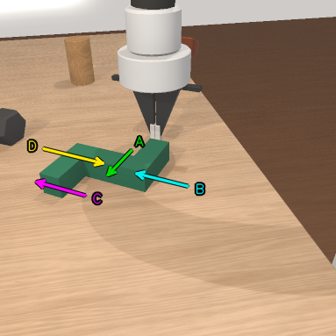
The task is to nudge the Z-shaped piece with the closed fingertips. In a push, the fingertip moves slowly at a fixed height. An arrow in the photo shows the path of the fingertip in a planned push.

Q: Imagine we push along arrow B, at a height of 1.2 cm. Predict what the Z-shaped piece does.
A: It slides along with almost no turn.

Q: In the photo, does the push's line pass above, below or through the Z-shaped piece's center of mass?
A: Through it

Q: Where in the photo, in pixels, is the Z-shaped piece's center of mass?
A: [109, 166]

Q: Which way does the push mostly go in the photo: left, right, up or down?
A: left
